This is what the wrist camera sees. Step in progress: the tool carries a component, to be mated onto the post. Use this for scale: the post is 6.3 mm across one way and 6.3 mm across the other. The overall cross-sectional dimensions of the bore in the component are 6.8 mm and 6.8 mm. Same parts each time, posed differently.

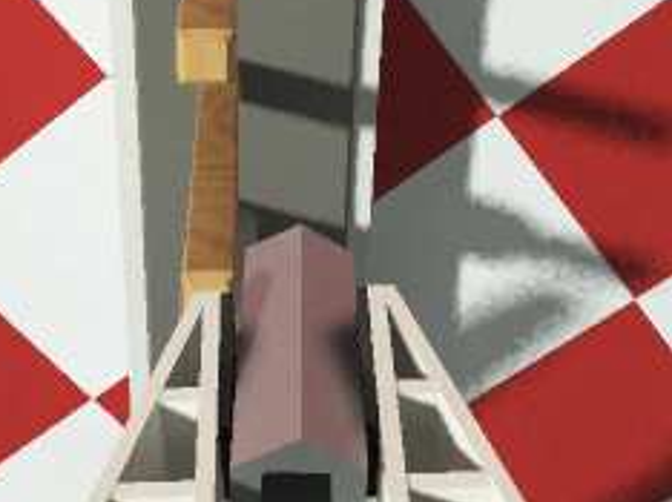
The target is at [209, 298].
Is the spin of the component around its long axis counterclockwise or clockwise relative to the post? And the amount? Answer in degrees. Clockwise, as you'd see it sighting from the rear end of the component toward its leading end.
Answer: clockwise, 2°

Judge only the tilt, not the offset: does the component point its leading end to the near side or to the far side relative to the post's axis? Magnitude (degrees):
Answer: near side, 2°

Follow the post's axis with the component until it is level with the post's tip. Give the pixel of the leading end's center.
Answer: [297, 274]

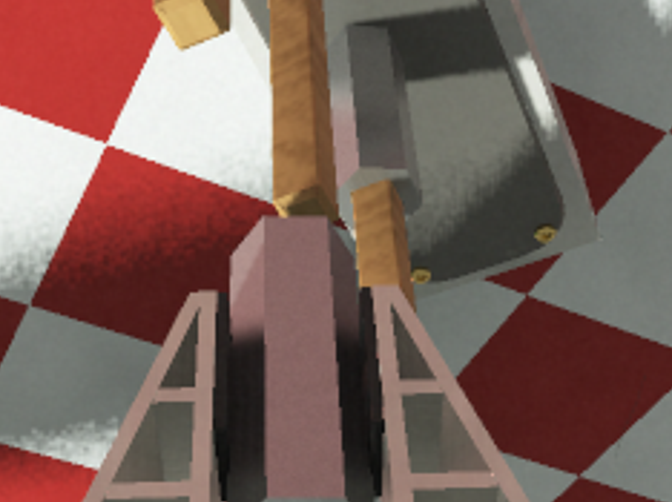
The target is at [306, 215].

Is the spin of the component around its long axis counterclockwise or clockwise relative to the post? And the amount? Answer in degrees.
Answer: counterclockwise, 3°

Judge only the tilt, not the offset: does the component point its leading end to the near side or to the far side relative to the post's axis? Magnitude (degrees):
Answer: 0°

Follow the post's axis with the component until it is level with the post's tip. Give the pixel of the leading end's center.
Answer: [291, 216]
